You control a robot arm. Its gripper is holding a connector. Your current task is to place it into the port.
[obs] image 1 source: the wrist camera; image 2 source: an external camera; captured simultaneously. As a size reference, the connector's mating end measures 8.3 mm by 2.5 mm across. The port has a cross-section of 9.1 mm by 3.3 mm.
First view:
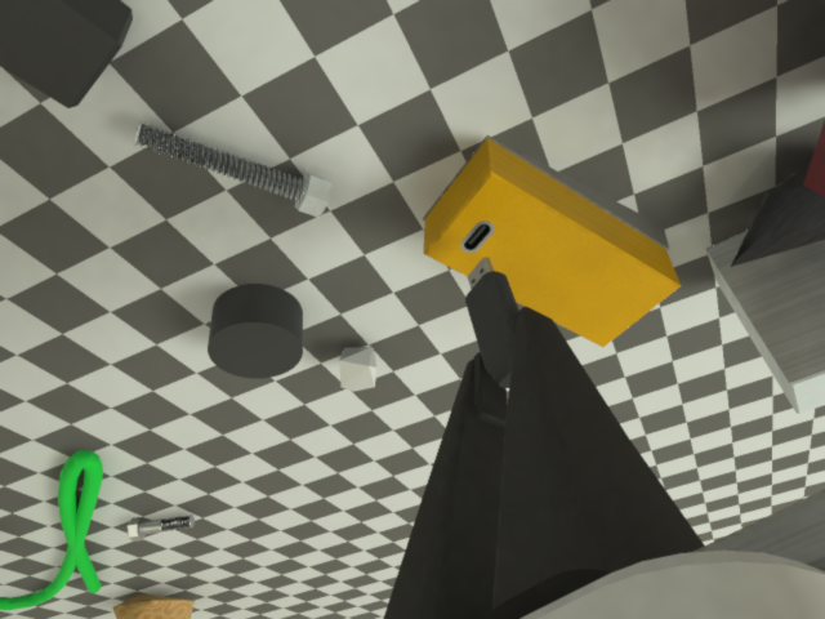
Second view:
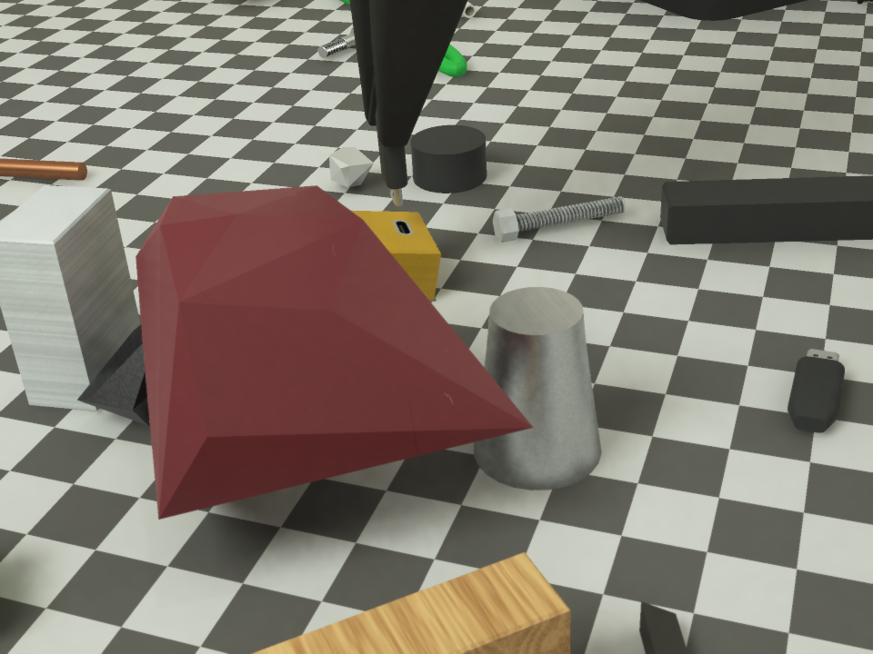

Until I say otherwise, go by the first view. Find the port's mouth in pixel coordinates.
(477, 237)
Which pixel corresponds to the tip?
(478, 268)
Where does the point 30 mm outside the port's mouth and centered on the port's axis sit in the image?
(481, 320)
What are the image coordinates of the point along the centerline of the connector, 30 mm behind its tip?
(510, 364)
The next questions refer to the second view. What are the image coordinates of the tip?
(396, 200)
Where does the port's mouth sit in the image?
(402, 227)
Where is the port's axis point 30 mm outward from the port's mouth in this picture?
(415, 136)
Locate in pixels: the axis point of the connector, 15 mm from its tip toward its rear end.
(392, 157)
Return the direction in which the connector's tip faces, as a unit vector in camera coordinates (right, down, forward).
[0.07, 0.82, 0.56]
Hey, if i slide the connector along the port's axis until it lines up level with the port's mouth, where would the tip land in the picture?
(393, 223)
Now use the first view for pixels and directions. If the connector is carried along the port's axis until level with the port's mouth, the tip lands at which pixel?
(477, 248)
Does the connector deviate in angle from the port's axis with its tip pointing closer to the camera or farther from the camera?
Closer
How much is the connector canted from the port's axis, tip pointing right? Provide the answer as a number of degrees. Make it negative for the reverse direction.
-11
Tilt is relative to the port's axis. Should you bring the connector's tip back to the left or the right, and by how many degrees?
The right, 11°
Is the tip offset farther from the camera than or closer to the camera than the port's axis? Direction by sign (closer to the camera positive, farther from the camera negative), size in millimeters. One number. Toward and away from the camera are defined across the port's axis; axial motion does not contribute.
-4
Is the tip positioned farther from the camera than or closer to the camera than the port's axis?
Farther
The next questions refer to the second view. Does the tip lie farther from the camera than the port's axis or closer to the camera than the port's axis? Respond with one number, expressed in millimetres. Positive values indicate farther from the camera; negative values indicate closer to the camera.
2
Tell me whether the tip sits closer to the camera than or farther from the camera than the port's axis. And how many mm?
Farther, 2 mm
